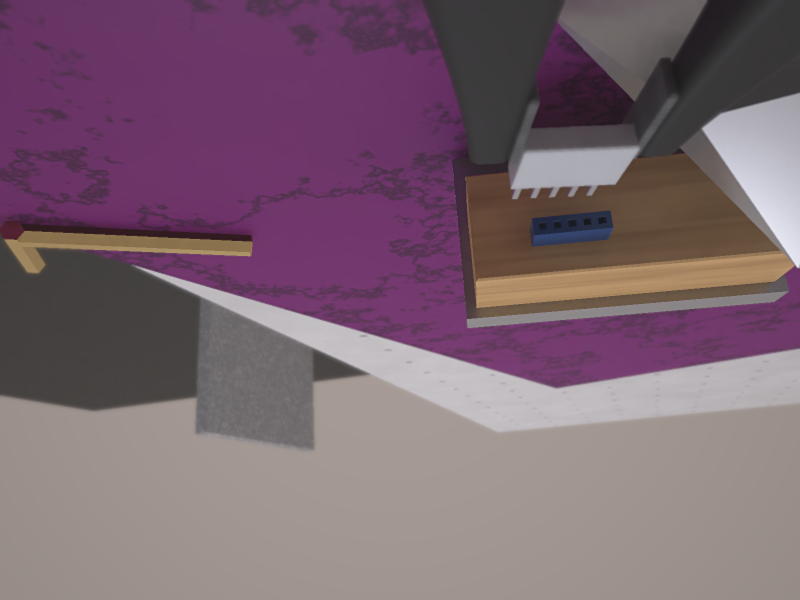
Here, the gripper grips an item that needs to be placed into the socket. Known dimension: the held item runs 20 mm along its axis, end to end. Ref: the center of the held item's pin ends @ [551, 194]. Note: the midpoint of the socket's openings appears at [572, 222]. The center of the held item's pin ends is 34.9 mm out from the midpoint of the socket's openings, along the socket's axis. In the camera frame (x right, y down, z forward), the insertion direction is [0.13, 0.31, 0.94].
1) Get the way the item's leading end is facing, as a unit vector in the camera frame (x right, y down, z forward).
[-0.01, 0.32, 0.95]
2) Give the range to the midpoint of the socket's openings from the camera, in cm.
16.7 cm
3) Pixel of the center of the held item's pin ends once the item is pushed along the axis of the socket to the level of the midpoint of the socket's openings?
[536, 260]
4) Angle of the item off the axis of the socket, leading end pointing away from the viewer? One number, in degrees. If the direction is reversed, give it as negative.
-3
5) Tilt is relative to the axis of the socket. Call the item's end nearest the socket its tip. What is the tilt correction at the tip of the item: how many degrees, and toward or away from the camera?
3° away from the camera
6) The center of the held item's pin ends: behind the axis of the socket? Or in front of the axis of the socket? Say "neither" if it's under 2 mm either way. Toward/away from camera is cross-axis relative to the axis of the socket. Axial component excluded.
in front
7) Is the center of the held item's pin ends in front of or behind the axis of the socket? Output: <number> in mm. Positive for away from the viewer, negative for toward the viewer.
-12
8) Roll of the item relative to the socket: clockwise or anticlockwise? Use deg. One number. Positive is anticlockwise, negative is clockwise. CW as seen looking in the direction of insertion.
0
